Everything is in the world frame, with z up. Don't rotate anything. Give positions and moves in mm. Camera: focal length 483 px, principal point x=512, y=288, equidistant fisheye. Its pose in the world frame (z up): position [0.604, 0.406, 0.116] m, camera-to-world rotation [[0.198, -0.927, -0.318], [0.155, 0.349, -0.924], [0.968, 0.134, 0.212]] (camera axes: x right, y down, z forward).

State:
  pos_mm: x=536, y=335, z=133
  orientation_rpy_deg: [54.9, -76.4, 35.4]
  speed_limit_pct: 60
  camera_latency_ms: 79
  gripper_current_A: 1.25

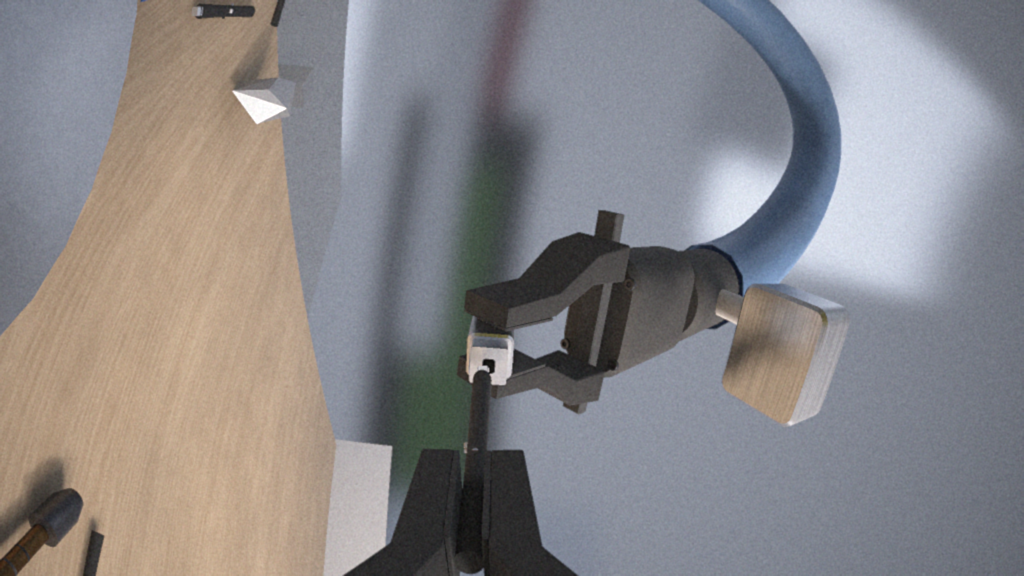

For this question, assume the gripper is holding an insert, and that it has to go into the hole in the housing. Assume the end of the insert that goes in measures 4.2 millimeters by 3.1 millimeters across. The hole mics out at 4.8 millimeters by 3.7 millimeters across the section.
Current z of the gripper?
133 mm

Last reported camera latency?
79 ms
